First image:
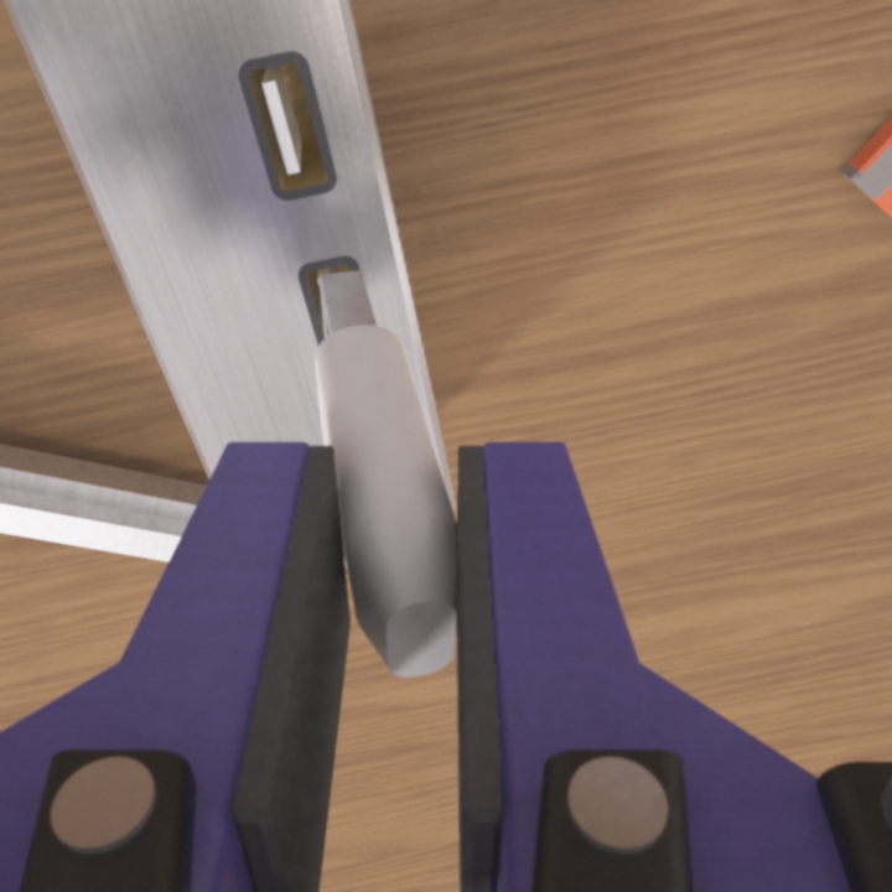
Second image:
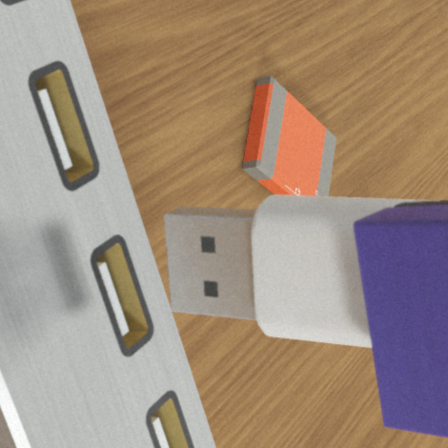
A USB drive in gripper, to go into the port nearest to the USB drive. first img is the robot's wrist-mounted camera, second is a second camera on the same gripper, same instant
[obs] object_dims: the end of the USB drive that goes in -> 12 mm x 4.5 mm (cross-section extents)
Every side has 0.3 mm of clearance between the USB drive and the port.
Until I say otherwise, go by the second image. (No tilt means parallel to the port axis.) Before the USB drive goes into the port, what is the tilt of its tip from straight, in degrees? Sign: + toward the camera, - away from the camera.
+8°

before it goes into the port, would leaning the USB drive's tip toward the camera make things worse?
yes

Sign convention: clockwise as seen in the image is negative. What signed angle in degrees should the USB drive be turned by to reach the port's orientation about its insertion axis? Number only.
10

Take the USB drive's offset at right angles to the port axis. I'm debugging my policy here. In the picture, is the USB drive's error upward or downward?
Upward

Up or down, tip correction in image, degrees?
Down 7°
